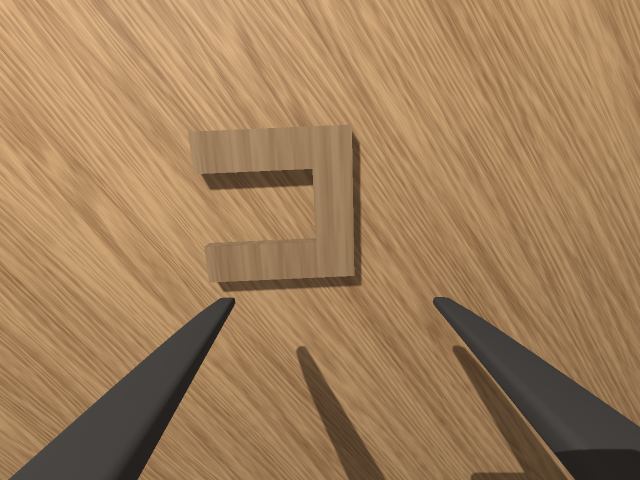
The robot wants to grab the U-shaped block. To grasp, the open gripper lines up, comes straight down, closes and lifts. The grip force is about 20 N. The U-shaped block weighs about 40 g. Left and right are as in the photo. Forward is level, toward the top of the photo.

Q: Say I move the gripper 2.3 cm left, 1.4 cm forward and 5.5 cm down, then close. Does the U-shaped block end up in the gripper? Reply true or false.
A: false

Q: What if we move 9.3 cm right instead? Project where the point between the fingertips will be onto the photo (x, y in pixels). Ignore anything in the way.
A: (510, 299)

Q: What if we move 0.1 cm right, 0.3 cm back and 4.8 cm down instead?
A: (331, 274)

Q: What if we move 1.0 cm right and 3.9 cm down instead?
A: (347, 274)

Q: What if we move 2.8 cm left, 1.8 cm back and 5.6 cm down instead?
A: (290, 290)
